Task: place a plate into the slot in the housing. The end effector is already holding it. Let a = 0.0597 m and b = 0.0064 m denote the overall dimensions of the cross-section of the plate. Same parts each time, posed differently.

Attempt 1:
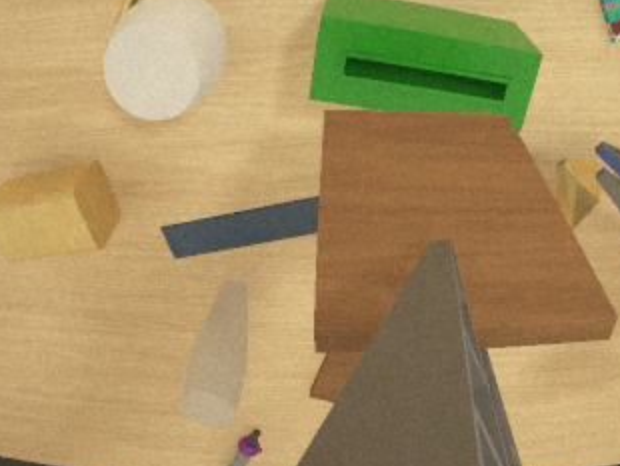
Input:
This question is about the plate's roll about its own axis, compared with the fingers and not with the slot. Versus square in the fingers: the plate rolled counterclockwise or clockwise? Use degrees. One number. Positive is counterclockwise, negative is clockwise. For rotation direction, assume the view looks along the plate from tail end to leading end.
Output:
-23

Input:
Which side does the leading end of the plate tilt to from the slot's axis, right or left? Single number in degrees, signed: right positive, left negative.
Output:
-1

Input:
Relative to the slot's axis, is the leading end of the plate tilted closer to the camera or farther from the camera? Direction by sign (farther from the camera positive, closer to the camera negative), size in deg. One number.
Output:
-2

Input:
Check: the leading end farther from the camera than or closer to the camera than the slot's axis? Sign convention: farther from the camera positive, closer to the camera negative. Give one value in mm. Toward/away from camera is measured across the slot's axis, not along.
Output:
2.5
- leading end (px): x=417, y=120
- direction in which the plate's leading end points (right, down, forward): [-0.12, -0.49, 0.87]

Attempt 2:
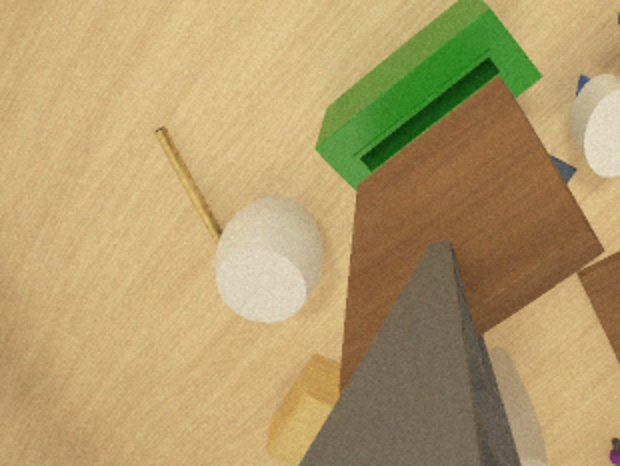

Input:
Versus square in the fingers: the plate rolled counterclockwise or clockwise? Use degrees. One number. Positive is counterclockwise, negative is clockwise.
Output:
21

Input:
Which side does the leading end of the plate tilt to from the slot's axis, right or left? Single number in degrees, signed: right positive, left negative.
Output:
0

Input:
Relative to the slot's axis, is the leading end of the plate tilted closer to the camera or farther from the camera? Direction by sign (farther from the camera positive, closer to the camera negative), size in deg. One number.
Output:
0

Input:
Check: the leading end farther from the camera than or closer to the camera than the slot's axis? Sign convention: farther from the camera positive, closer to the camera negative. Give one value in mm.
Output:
-0.1
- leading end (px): x=431, y=138
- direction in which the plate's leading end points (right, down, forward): [-0.06, -0.41, 0.91]

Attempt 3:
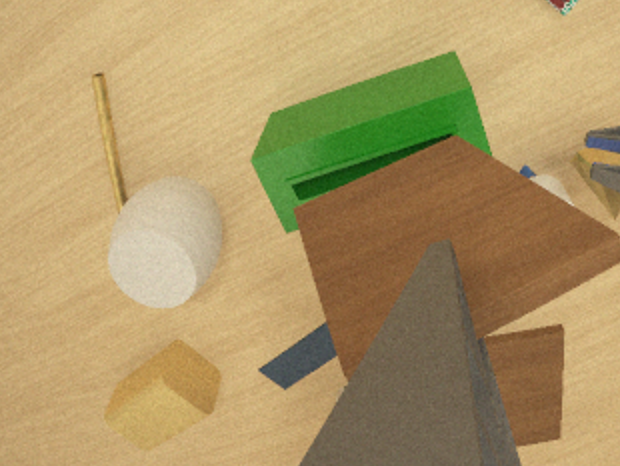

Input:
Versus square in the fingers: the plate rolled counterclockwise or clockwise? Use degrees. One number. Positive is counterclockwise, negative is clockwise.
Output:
-1

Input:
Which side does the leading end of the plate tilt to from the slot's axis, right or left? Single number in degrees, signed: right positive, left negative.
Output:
-12

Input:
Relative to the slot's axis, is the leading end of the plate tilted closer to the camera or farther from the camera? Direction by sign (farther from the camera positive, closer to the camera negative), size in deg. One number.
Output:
11

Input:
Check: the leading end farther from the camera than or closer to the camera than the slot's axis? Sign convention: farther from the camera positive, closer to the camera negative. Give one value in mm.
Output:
-2.0
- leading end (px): x=379, y=179
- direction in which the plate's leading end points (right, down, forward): [-0.29, -0.24, 0.93]

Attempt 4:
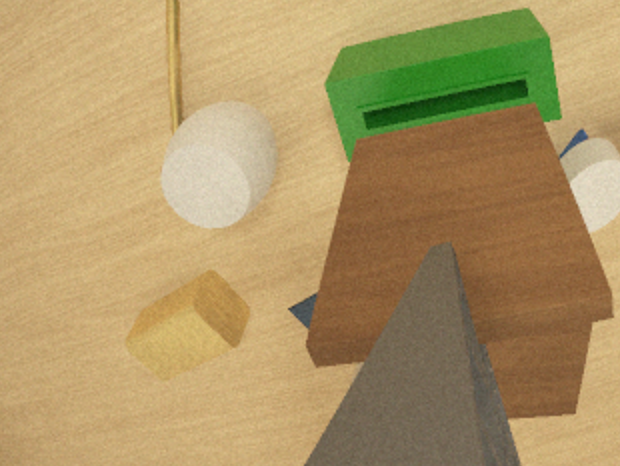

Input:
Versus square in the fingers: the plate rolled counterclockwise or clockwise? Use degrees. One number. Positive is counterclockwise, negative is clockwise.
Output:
-6

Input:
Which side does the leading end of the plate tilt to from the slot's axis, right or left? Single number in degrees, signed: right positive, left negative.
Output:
0

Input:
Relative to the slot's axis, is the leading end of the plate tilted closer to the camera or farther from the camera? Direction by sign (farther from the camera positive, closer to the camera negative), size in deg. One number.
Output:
0

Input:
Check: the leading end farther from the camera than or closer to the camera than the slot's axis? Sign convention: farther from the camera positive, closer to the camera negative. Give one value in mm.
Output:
0.0
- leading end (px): x=447, y=129
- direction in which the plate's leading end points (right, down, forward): [0.01, -0.45, 0.89]

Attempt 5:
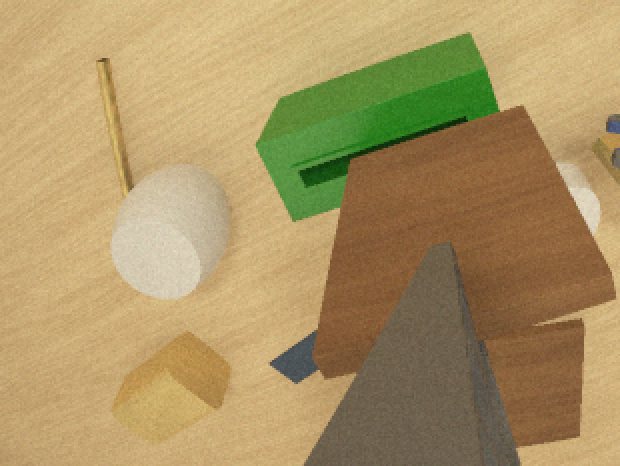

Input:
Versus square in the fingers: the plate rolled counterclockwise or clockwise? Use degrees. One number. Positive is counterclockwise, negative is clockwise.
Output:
0

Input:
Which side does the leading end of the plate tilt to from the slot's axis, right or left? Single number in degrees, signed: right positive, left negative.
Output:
1

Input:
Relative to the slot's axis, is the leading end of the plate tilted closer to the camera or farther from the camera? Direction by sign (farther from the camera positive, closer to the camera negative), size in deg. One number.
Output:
2

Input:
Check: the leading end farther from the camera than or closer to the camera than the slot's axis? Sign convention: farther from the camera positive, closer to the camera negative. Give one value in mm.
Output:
-4.9
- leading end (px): x=438, y=140
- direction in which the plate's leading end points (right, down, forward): [-0.03, -0.40, 0.91]

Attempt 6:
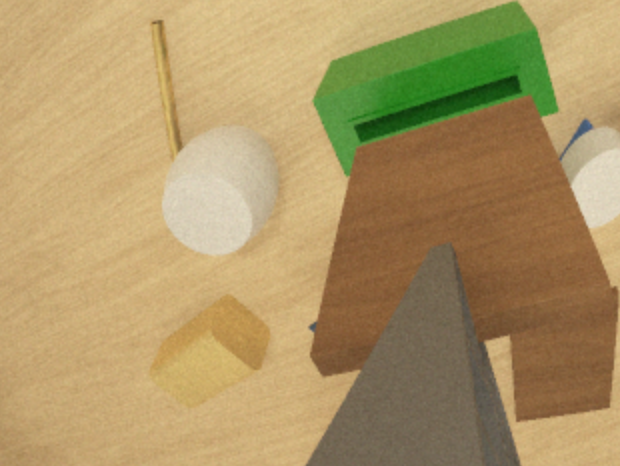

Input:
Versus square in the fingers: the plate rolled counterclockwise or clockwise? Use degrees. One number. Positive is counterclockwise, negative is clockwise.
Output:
0

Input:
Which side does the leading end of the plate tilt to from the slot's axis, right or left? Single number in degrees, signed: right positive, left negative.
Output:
0

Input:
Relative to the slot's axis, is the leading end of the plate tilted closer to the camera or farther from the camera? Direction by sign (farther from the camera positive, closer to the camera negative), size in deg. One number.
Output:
0

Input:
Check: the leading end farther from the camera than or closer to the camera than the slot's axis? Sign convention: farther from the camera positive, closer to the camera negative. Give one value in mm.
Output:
0.9
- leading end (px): x=445, y=129
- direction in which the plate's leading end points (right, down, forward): [0.00, -0.45, 0.89]

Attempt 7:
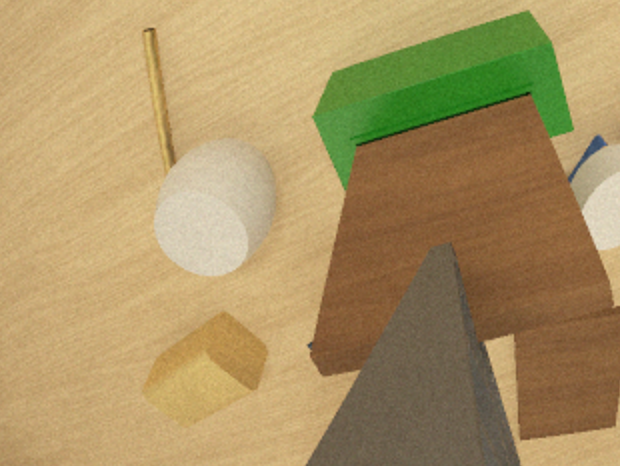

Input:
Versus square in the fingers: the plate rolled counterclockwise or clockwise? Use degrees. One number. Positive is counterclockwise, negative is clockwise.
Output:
0

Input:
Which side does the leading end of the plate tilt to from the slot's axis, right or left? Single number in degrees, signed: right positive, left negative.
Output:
0

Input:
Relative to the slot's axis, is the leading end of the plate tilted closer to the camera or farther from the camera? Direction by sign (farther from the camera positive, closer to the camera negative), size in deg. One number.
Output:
0

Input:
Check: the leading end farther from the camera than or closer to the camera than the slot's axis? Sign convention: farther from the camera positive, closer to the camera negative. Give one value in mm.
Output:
0.0
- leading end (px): x=445, y=129
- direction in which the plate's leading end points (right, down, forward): [0.00, -0.45, 0.89]

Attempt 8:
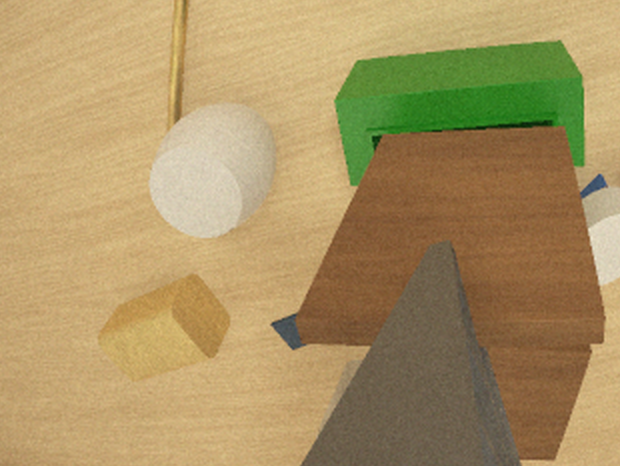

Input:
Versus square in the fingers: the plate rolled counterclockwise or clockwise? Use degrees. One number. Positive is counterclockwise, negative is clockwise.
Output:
-12

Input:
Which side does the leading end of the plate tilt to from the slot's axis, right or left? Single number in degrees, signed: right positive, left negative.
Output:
4

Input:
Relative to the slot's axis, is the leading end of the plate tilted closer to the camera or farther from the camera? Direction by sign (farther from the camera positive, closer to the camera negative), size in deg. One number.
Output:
1

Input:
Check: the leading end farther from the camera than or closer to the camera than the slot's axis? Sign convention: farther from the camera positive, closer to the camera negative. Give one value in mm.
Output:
-0.4
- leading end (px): x=473, y=138
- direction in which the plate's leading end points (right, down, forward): [0.12, -0.42, 0.90]
